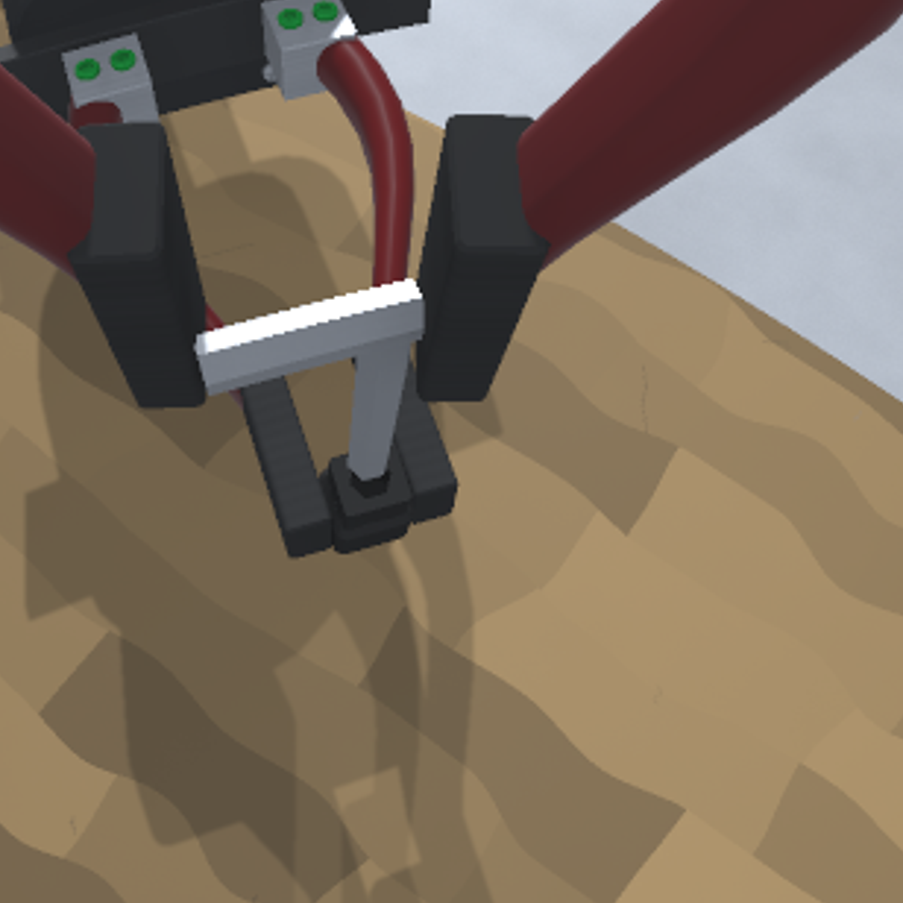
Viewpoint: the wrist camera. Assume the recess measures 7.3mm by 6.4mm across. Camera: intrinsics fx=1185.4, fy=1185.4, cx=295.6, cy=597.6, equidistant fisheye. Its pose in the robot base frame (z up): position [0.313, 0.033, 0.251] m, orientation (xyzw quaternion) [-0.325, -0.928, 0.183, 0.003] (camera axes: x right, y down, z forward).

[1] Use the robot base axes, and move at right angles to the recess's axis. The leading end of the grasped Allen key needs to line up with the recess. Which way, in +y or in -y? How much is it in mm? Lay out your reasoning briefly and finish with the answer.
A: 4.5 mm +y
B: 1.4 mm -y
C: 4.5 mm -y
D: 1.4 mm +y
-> Move right ≈ 1.0 mm, along [-0.63, 0.76, -0.15]
Move away from the camera ≈ -1.1 mm, along [-0.77, -0.62, 0.14]
y: 1.0 × 0.76 + -1.1 × -0.62 = 1.4 mm
So: D

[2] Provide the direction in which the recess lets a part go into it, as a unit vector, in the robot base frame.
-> [-0.01, -0.21, -0.98]

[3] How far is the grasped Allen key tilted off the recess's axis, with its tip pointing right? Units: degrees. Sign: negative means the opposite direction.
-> +1

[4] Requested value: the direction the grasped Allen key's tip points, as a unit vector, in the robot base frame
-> [-0.05, -0.22, -0.98]

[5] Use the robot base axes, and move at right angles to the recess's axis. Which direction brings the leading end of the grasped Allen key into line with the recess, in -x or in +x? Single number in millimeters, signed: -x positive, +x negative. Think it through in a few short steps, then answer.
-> Move right ≈ 1.0 mm, along [-0.63, 0.76, -0.15]
Move away from the camera ≈ -1.1 mm, along [-0.77, -0.62, 0.14]
x: 1.0 × -0.63 + -1.1 × -0.77 = 0.2 mm
So: -0.2

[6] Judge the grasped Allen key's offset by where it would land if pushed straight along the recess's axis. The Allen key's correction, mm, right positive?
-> 1.0 mm

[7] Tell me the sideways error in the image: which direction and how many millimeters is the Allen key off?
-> Left, 1.0 mm

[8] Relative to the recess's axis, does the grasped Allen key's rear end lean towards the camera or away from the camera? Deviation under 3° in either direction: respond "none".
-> none

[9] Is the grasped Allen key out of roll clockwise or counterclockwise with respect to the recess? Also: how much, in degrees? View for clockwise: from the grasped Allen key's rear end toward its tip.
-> Clockwise, 1°

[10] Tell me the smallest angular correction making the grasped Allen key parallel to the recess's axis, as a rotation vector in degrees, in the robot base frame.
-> [1, -2, 0]

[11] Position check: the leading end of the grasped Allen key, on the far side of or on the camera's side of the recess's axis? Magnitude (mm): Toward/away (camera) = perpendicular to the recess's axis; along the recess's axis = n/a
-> Far side, 1.1 mm

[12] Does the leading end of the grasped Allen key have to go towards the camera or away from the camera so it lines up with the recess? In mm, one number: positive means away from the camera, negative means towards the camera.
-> -1.1

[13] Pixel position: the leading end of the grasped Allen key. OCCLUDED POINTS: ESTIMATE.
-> [367, 461]

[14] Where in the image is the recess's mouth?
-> [370, 478]

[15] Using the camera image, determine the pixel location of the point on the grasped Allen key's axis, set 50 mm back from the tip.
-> [383, 355]

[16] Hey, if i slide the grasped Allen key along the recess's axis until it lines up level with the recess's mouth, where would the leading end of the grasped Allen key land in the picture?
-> [365, 471]
